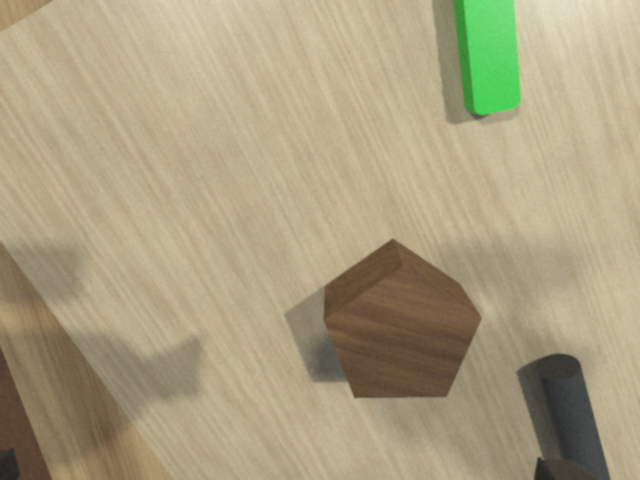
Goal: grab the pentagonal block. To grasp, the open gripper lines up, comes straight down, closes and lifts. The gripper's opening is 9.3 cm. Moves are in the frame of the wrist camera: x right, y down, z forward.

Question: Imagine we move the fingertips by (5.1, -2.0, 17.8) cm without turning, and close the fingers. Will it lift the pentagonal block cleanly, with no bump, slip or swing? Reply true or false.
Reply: false
